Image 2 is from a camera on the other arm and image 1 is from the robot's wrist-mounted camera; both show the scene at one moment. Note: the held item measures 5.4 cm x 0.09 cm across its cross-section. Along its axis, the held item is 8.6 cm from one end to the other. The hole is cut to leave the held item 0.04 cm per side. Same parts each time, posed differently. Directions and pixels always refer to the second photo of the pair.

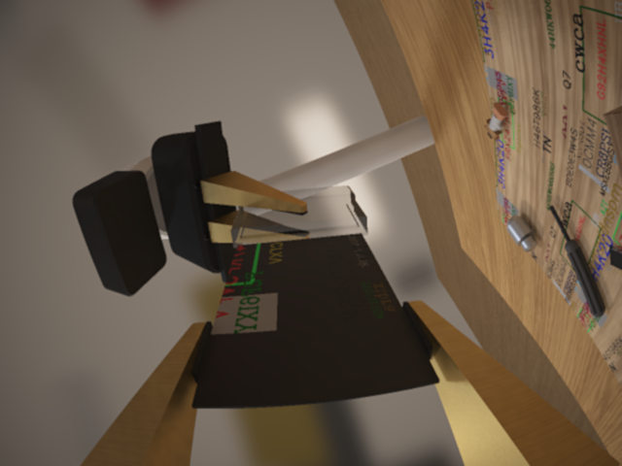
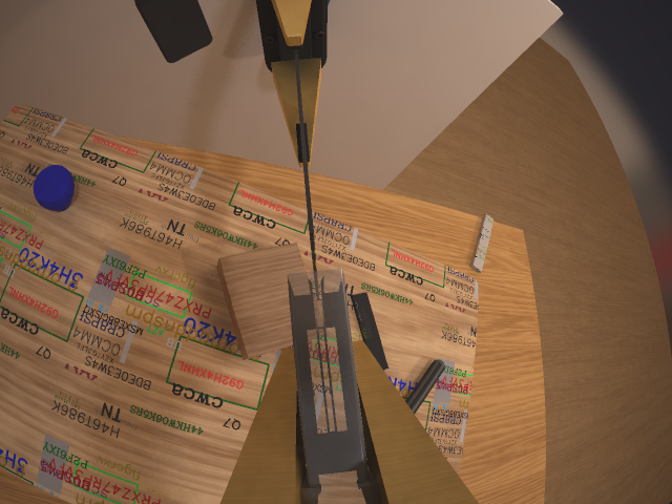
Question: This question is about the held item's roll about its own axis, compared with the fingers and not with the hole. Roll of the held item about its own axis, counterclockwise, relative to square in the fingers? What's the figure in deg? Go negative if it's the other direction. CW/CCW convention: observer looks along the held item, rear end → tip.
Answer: 0.0

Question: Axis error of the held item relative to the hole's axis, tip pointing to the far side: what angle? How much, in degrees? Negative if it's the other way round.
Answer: -0.2

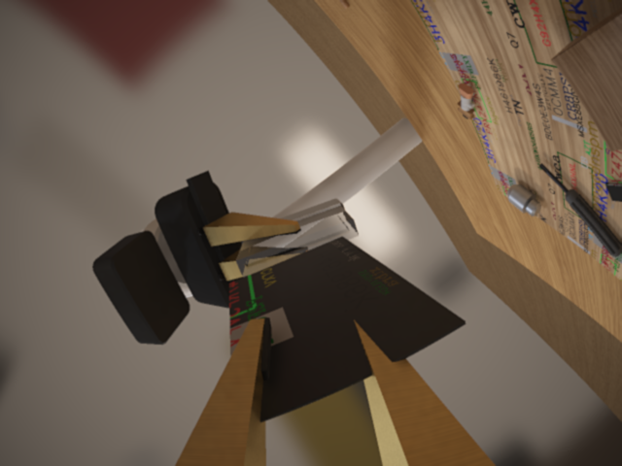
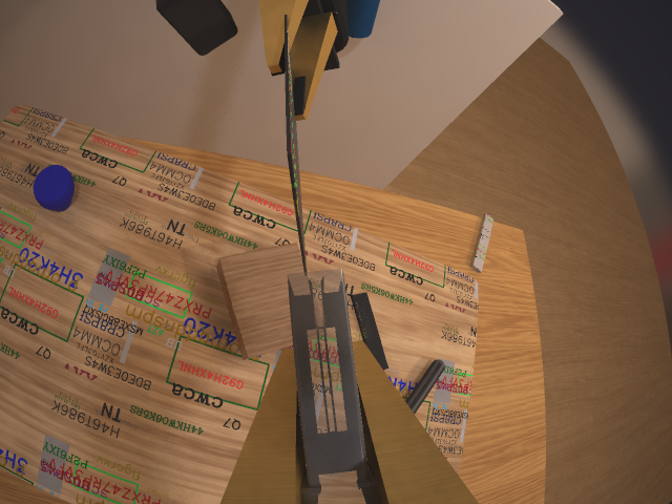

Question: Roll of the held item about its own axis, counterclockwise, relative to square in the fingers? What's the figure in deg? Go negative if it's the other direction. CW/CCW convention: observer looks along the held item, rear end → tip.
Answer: 14.7

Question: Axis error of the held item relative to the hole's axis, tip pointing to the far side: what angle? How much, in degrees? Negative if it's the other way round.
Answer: -9.0

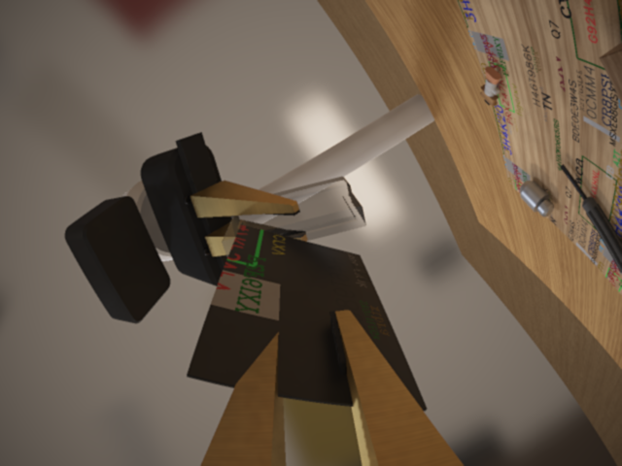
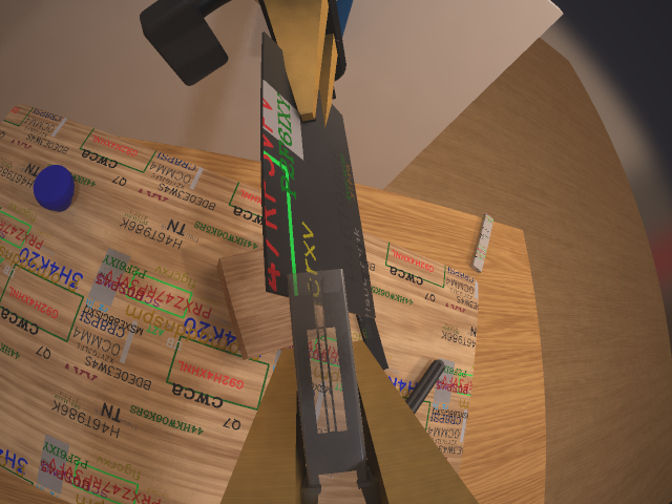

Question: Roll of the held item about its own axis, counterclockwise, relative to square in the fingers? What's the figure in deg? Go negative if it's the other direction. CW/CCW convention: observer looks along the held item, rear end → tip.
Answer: -21.4

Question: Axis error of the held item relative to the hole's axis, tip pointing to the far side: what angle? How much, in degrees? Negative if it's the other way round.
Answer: 0.2

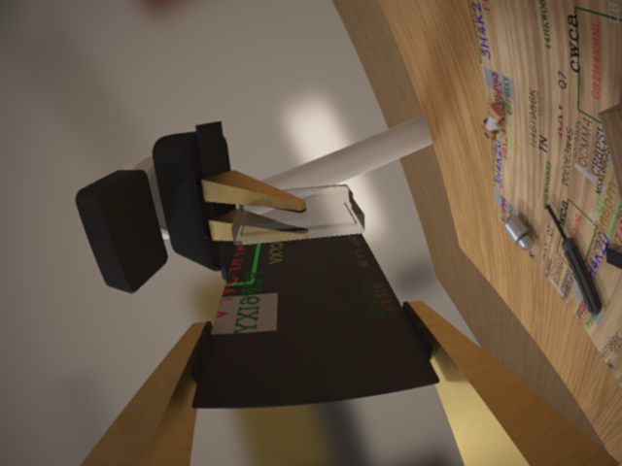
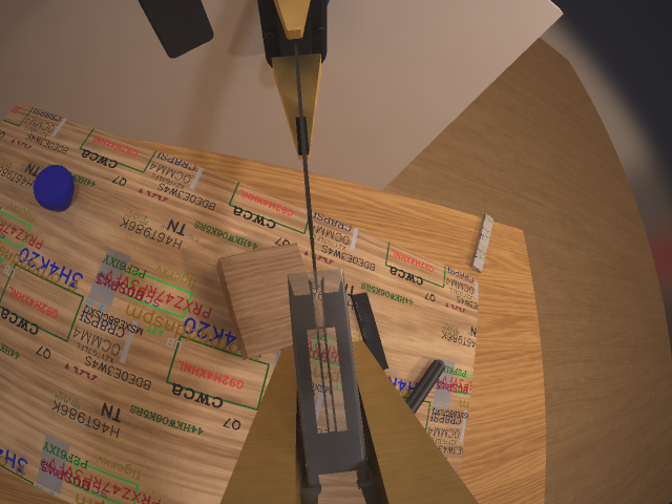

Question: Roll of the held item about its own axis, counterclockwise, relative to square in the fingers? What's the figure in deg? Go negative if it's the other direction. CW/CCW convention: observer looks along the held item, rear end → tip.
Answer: 0.0

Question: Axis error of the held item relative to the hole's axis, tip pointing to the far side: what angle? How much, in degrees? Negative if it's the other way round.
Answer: 0.0

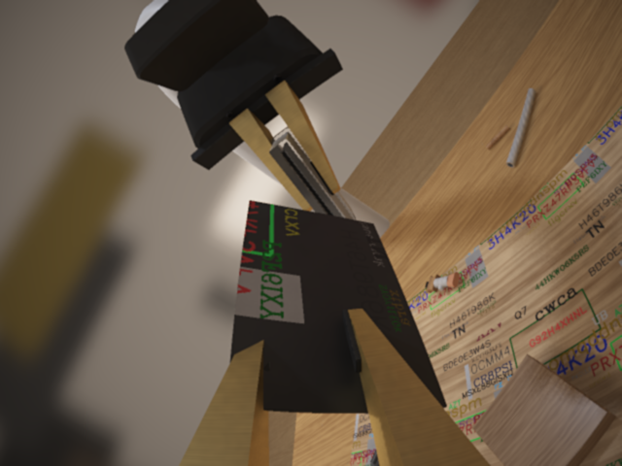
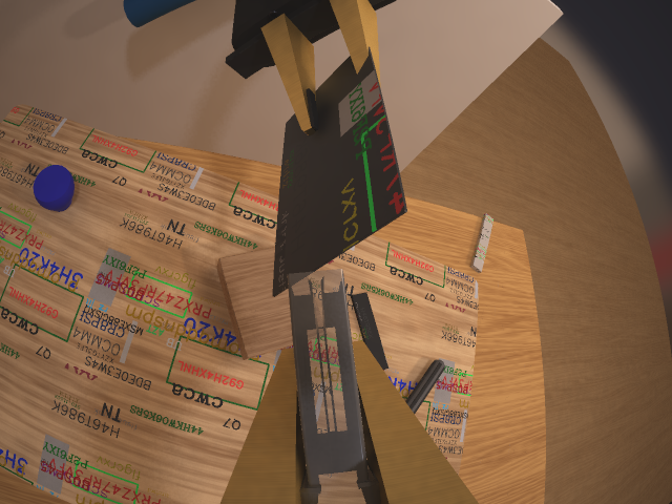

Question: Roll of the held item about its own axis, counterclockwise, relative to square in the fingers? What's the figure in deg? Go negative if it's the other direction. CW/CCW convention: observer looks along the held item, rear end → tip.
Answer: -18.8

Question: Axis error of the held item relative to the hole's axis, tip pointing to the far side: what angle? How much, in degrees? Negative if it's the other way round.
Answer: -10.8
